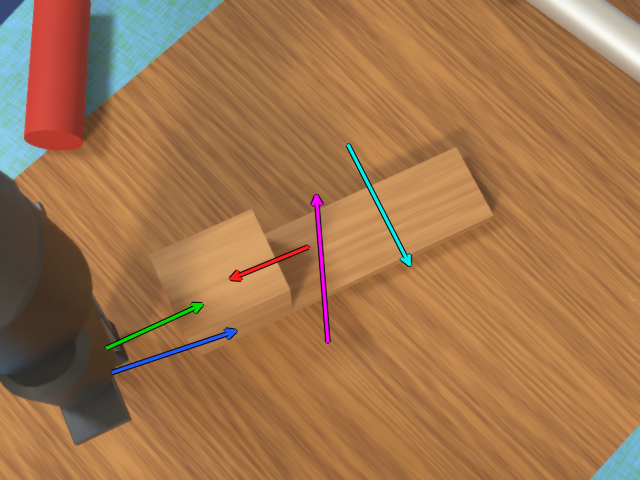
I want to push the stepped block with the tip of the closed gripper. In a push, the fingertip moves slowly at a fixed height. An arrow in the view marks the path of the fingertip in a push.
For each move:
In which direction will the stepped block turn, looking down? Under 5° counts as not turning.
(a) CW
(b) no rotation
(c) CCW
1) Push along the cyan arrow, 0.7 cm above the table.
a
